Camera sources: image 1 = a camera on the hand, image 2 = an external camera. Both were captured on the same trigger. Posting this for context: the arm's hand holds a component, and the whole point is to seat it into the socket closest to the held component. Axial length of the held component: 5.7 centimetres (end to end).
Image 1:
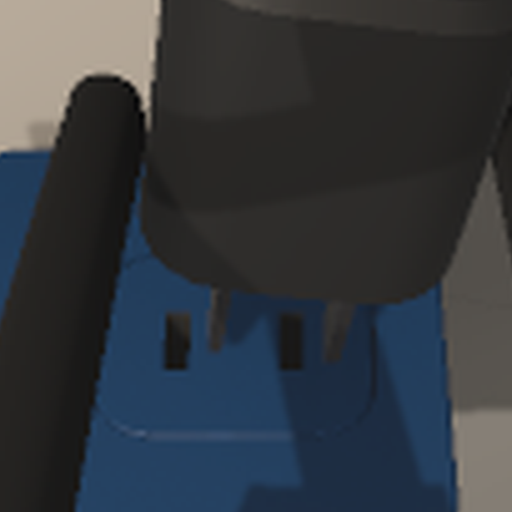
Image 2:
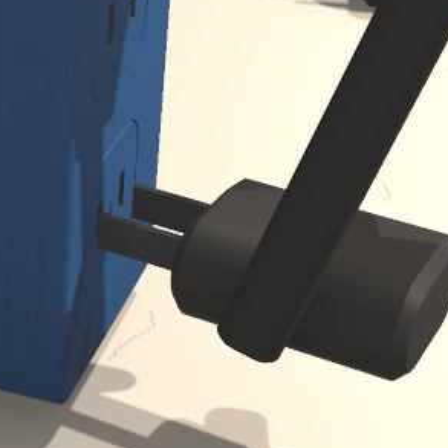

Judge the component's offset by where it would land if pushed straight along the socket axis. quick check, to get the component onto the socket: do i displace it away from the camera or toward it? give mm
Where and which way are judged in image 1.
away from the camera, 1.4 mm

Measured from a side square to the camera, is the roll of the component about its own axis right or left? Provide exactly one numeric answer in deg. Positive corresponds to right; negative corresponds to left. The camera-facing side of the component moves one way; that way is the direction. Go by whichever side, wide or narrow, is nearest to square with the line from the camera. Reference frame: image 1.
10

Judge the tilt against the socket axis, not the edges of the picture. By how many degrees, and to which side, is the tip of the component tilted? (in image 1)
10° to the left

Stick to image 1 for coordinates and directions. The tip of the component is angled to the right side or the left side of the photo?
It is angled to the left side.

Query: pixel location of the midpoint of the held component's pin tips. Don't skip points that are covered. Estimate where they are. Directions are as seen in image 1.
(273, 335)

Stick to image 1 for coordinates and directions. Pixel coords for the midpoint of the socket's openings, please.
(234, 340)

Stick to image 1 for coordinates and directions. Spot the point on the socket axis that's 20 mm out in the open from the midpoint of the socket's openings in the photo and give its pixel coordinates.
(221, 226)

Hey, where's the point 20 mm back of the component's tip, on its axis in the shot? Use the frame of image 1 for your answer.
(299, 220)

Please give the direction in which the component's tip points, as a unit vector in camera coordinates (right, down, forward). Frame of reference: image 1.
[-0.22, 0.76, 0.61]

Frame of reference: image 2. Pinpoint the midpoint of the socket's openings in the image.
(110, 205)

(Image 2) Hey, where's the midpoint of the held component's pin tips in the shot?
(116, 214)

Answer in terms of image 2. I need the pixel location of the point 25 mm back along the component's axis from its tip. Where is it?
(249, 254)

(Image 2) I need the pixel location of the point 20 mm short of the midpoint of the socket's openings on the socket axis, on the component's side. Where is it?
(221, 227)

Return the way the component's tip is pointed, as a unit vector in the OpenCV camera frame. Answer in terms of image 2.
[-0.87, -0.24, 0.42]

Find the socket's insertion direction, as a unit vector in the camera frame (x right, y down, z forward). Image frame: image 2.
[-0.94, -0.17, 0.28]

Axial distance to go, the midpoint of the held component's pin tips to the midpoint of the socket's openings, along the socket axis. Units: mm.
2.4 mm

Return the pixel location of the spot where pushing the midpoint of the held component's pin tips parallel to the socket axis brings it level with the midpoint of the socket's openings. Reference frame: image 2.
(103, 211)

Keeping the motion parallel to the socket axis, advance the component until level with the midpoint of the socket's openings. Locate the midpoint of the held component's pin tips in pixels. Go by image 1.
(274, 347)
